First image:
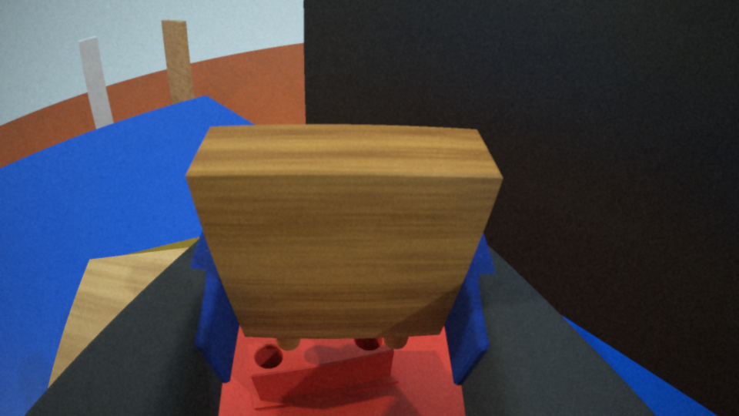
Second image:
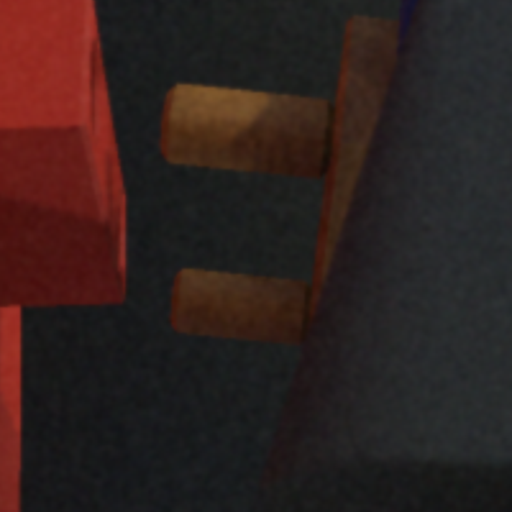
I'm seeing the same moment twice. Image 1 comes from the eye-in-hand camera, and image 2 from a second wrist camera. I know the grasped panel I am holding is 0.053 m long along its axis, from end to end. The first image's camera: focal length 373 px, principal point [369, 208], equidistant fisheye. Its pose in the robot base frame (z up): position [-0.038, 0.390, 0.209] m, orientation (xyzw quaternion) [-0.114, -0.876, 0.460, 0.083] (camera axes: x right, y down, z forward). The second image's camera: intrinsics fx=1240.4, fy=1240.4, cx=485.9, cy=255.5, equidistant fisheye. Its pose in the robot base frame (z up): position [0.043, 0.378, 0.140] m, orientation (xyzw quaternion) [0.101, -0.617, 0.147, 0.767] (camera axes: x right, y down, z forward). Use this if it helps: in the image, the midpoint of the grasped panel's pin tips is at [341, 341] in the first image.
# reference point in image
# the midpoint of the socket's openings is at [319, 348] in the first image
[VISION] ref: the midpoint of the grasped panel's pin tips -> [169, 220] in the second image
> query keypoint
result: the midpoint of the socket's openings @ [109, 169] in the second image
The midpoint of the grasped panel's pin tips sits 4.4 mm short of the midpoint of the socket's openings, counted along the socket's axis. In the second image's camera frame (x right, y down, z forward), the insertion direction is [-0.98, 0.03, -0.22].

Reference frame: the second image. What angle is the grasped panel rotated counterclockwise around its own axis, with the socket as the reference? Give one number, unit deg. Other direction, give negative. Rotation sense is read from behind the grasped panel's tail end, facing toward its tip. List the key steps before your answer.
Across its tip, its midline runs from [164, 248] to [174, 192]
Matched to the socket, that would run from [165, 252] to [174, 189]
So it's rolled about 12° clockwise
Final answer: -12
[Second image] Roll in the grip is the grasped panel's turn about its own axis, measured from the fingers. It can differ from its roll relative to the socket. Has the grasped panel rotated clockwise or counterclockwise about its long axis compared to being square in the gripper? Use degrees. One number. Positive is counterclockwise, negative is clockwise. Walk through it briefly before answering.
Across its tip, its midline runs from [164, 248] to [174, 192]
Square in the fingers, that would run from [164, 248] to [174, 193]
So it's rolled about 1° counterclockwise
Final answer: 1
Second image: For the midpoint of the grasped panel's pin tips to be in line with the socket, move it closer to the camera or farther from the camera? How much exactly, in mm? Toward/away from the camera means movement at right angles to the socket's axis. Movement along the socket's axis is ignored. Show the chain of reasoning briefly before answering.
The second image: tip at [169, 220], socket at [109, 169]
The first image: tip at [341, 341], socket at [319, 348]
Let g be the gap along the axis, d the offset away from the second image's camera, and s the offset downward in the second image
s ≈ 4.1 mm
In the second image it looks 4.7 mm out along the axis: 1.0 g + 0.08 d = 4.7
In the first image it looks 5.3 mm across the axis (right is positive): 0.87 d + 0.49 s = 5.3
Solving: g = 4.4 mm, d = 3.8 mm
Final answer: Closer, 3.8 mm
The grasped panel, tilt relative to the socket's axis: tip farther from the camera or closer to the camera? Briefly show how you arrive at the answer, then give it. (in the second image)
If it were straight, the grasped panel would be seen about 88° from end-on
It's seen about 84° from end-on
Its tail end leans 88 - 84 = 4° closer to the camera, so its tip points farther from the camera
Final answer: Farther
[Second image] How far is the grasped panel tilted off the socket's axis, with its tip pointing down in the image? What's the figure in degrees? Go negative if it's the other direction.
-7
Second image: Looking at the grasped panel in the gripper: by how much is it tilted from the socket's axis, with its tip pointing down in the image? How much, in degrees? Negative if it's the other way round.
-7
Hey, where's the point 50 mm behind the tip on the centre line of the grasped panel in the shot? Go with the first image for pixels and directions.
[344, 163]
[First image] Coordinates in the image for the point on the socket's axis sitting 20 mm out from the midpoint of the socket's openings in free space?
[314, 293]
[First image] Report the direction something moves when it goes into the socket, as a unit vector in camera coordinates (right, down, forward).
[-0.04, 0.83, 0.56]
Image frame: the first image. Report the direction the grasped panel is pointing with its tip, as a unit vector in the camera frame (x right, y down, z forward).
[-0.06, 0.73, 0.68]
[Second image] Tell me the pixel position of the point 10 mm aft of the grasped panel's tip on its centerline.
[294, 233]
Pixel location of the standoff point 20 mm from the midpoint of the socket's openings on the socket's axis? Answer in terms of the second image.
[368, 163]
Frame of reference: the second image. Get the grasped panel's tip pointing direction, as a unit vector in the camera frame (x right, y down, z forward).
[-0.98, -0.10, -0.15]
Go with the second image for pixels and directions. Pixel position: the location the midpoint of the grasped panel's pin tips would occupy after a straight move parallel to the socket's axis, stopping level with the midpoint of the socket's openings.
[114, 221]
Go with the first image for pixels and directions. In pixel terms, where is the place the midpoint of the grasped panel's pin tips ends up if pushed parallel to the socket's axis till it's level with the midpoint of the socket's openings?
[342, 351]
